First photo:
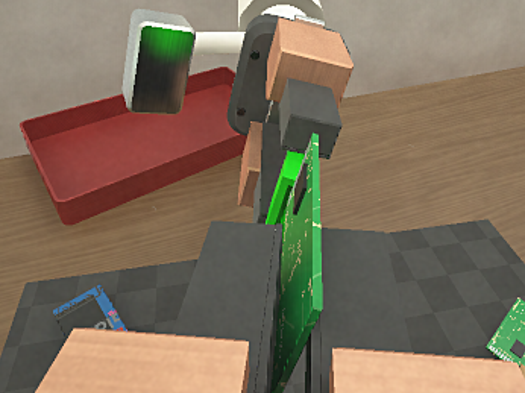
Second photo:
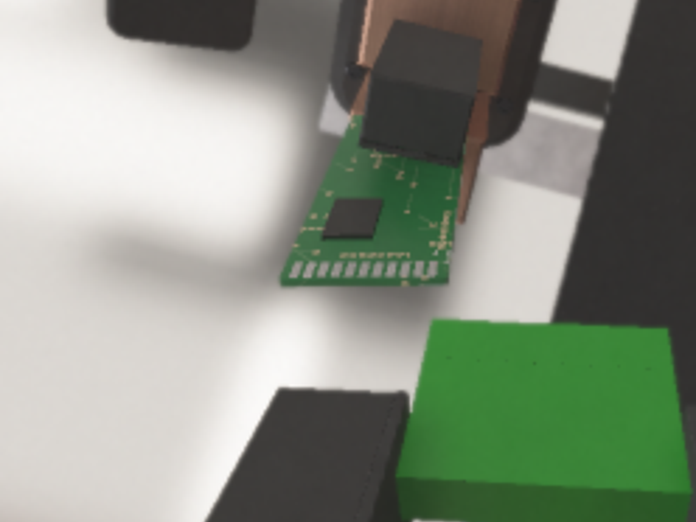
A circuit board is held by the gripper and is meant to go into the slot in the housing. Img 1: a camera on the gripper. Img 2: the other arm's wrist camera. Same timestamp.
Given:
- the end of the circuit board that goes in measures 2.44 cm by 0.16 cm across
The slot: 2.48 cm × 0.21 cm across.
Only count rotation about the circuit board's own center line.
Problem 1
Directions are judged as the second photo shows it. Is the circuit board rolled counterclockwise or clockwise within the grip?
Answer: Counterclockwise
